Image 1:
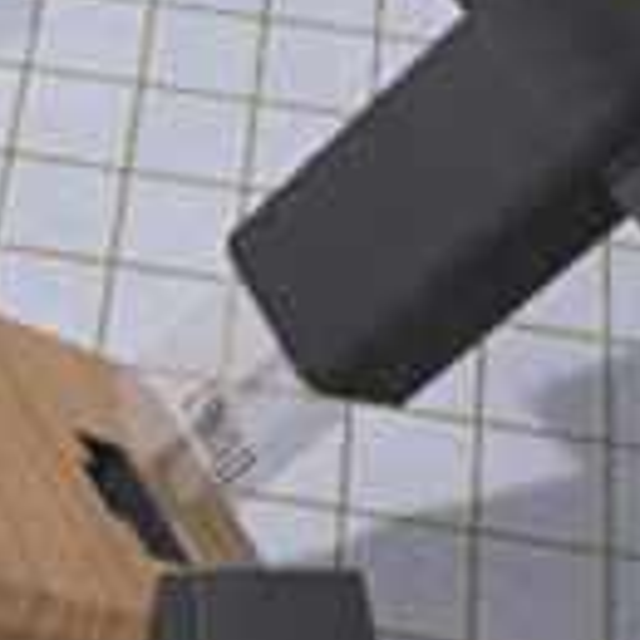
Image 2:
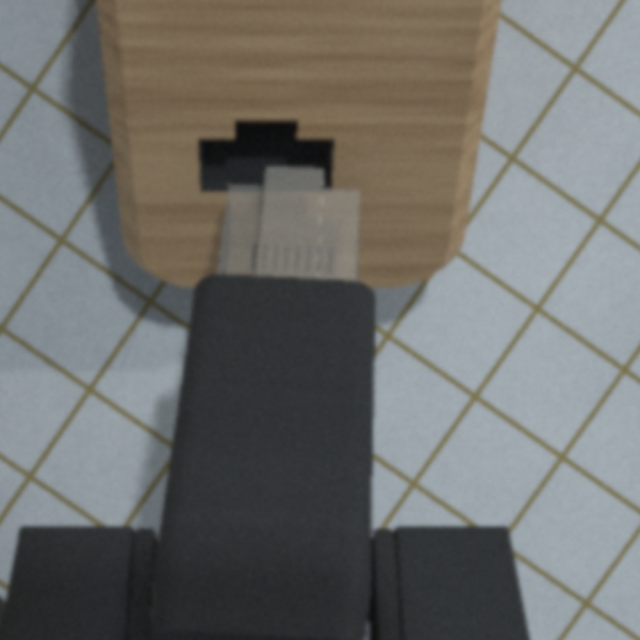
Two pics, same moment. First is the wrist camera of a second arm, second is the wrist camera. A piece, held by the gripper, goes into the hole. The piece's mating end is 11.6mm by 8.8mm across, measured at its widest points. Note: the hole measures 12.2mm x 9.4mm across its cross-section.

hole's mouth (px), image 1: (135, 500)
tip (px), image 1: (172, 446)
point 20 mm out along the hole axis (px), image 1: (335, 330)
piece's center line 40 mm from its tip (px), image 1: (567, 98)
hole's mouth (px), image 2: (266, 165)
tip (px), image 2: (293, 214)
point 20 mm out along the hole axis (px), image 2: (266, 344)
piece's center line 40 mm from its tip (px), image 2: (265, 572)
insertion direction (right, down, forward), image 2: [0.00, -0.79, 0.61]
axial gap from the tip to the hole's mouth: 3.9 mm
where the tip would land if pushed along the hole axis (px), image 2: (293, 181)
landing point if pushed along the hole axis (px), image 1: (134, 479)
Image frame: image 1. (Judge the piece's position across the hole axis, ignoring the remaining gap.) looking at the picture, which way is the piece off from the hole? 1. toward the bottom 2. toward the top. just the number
2
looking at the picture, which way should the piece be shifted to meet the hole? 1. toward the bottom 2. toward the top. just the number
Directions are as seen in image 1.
1
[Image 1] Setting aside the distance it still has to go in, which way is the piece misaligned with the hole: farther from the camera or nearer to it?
Farther
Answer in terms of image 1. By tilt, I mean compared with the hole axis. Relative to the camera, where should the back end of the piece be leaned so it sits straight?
Away from the camera
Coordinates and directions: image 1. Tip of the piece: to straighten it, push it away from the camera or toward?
Toward
